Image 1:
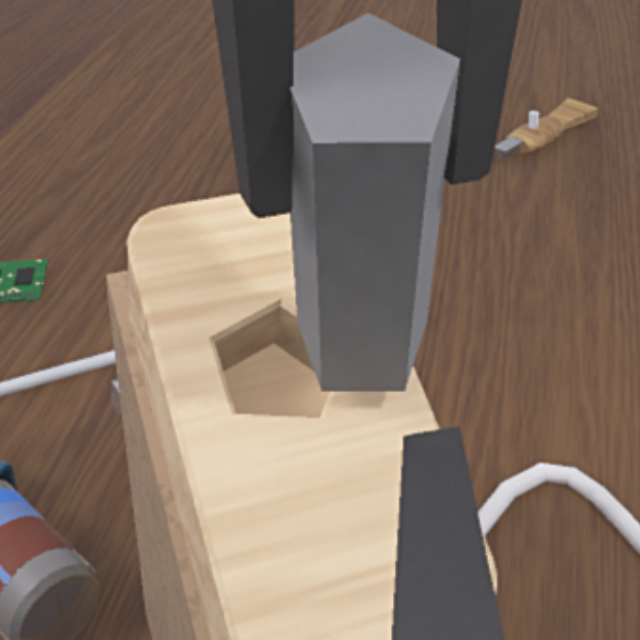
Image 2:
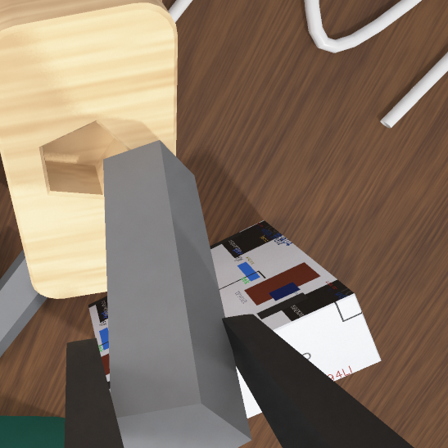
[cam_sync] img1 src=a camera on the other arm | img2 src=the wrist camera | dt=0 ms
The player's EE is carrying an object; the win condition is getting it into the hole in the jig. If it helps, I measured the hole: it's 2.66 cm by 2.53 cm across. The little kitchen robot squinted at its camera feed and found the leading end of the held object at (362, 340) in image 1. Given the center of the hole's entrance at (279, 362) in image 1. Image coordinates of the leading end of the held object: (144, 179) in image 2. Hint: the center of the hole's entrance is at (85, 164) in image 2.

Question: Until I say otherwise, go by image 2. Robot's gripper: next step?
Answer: Swing the object's back end 9° right, pivoting on its tip. Move the object 14.7 mm left and 5.7 mm closer to the camera. Then push it straight in.
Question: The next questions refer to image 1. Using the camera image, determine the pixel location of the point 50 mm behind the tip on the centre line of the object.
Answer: (366, 191)
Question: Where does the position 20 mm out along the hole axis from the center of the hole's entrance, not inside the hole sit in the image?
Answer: (290, 308)
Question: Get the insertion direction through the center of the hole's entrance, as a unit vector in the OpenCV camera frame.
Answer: [-0.15, 0.62, 0.77]
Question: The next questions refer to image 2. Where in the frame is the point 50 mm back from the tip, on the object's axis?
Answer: (160, 323)
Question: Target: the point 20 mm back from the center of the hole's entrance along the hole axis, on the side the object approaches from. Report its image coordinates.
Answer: (96, 210)
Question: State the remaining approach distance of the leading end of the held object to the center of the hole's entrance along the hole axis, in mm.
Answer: 7.2 mm
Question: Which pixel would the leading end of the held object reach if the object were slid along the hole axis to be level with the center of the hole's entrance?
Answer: (138, 163)
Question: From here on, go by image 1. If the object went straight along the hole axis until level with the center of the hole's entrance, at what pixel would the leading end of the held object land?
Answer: (356, 358)
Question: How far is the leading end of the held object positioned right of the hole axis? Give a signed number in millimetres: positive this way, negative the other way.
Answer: 14.9
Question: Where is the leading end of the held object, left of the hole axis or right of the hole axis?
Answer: right
